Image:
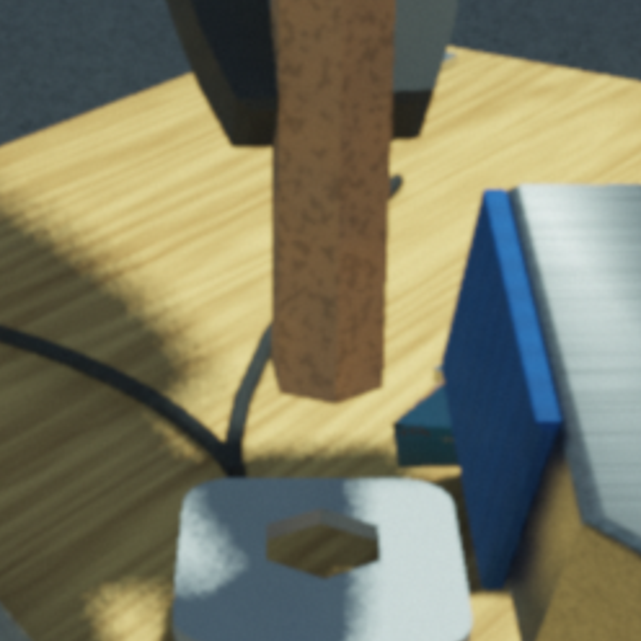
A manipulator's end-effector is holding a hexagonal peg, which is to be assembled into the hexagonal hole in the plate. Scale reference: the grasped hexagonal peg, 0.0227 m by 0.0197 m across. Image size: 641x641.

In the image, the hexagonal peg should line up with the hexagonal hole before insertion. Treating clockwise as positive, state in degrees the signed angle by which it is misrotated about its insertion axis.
-7.1°
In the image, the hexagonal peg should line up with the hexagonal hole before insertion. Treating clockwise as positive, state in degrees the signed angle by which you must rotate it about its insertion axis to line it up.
+7.1°
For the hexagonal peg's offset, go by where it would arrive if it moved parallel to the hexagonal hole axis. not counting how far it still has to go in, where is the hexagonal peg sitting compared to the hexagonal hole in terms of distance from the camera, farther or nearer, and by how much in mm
nearer, 3.7 mm
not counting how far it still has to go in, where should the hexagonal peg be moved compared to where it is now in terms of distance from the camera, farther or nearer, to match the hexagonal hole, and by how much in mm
farther, 3.7 mm
